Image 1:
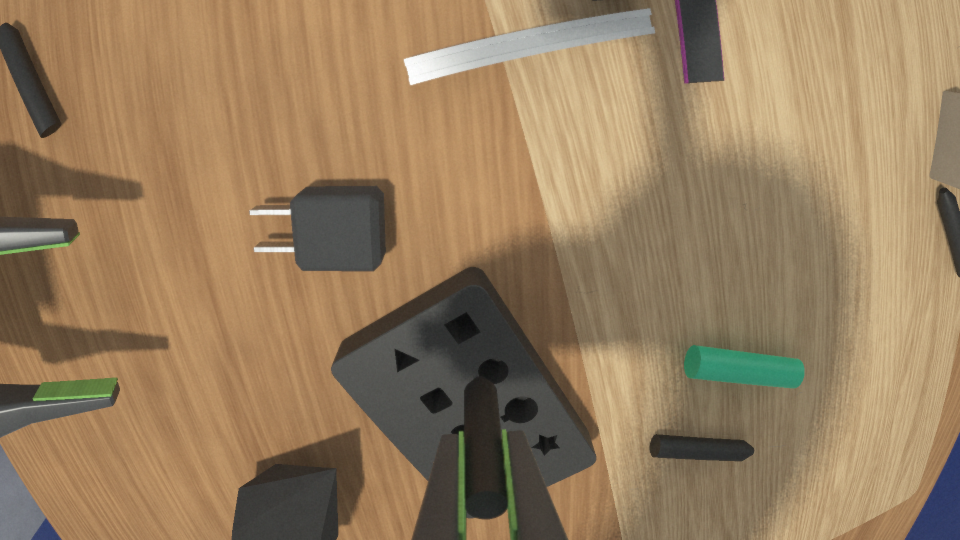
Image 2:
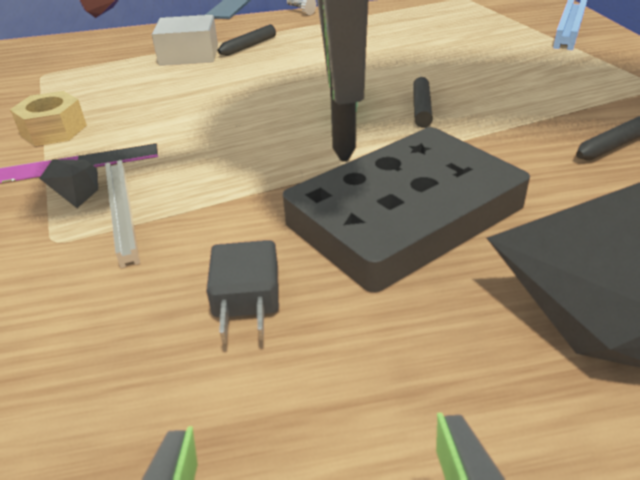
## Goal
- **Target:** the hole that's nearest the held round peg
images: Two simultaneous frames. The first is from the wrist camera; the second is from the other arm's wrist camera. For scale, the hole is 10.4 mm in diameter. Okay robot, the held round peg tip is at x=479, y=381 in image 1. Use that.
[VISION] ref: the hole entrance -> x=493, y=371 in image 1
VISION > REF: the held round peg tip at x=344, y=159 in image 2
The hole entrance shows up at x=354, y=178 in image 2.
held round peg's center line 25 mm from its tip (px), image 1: x=482, y=431
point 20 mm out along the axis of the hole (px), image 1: x=496, y=406
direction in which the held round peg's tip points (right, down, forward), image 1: [-0.04, -0.38, 0.93]
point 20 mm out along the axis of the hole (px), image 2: x=354, y=138
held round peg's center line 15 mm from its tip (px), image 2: x=343, y=127
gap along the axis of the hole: 13 mm
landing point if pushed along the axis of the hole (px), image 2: x=345, y=185
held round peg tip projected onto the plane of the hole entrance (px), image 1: x=478, y=359
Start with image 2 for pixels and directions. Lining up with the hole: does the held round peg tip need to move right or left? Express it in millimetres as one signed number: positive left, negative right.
-4
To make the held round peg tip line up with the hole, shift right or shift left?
right
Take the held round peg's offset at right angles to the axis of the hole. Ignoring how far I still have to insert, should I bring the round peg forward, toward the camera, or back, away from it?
I should bring it back.
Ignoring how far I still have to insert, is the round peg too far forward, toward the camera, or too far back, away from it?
It's too far forward.
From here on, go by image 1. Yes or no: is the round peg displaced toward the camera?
Yes
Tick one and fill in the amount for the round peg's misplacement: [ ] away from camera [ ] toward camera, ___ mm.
Toward camera, 5 mm
